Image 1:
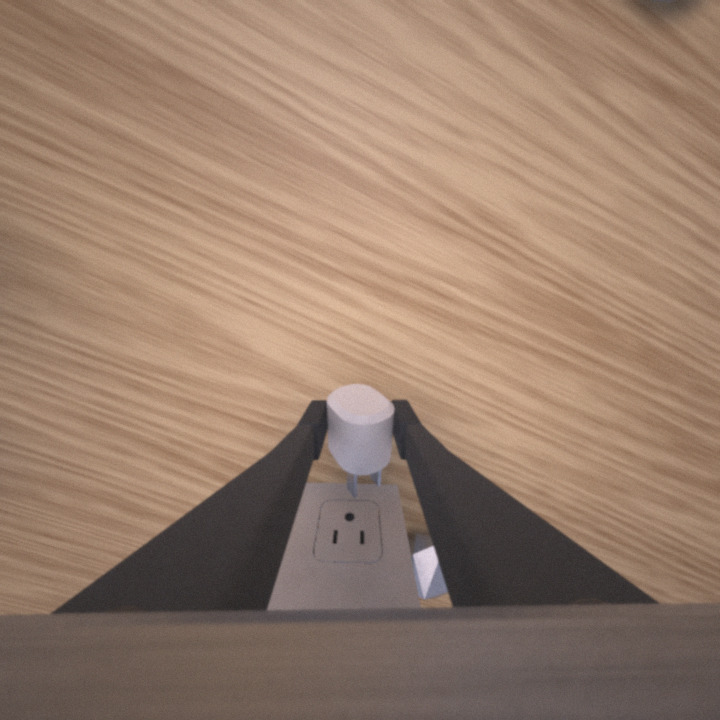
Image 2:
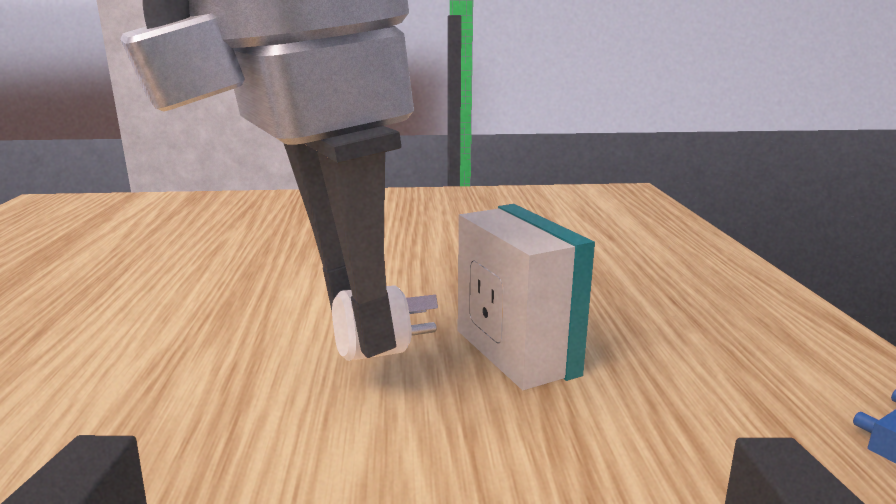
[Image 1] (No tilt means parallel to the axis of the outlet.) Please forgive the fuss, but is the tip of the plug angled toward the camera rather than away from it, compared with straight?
No

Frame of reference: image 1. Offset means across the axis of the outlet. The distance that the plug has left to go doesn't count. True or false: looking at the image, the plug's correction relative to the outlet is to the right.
False

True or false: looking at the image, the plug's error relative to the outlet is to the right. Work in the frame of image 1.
True

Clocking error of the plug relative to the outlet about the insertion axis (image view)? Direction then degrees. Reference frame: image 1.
CCW 31 deg

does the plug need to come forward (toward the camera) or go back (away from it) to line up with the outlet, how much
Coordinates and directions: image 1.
forward, 2.8 mm

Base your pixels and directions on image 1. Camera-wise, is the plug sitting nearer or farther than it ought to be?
farther

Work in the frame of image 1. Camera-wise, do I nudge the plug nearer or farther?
nearer
